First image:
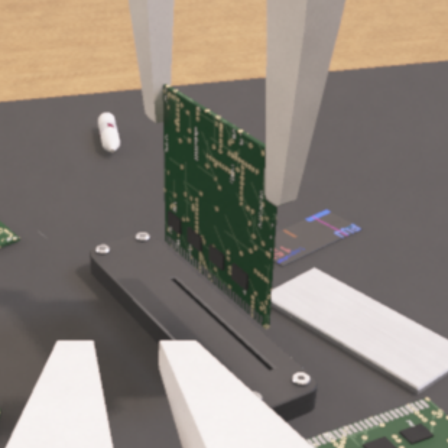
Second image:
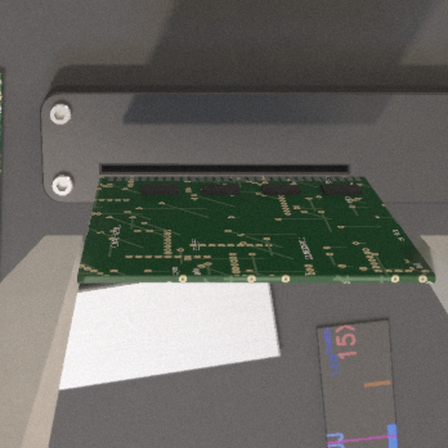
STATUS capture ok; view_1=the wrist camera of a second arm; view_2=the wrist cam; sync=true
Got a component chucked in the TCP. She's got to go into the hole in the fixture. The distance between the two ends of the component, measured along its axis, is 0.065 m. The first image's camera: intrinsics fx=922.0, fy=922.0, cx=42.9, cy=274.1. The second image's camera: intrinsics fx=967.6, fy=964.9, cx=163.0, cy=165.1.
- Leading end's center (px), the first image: x=213, y=281
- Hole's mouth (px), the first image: x=218, y=319
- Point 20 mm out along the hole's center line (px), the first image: x=220, y=275
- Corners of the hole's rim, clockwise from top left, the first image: x=171, y=279, x=175, y=277, x=272, y=366, x=268, y=368
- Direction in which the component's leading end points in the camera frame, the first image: [0.09, 0.83, 0.56]
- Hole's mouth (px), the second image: x=224, y=168
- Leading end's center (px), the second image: x=232, y=179
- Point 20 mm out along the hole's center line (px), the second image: x=229, y=191
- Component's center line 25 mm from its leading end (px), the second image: x=239, y=210
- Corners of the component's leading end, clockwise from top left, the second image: x=104, y=176, x=359, y=176, x=359, y=182, x=104, y=182
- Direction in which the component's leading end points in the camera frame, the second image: [0.00, -0.27, 0.96]
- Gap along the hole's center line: 17.5 mm
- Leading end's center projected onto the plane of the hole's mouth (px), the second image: x=227, y=160
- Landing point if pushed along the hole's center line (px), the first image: x=212, y=320

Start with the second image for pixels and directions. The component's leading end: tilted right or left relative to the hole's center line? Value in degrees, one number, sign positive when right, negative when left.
0

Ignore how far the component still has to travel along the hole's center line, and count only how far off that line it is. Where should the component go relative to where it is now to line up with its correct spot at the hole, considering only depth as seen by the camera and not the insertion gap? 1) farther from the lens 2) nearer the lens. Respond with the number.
1

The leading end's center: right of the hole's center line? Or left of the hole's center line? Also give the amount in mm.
1.2 mm right

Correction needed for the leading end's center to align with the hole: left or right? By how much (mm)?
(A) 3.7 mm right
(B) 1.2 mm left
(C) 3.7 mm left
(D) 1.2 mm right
B

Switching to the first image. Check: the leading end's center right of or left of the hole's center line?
Left

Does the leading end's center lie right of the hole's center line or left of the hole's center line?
Left
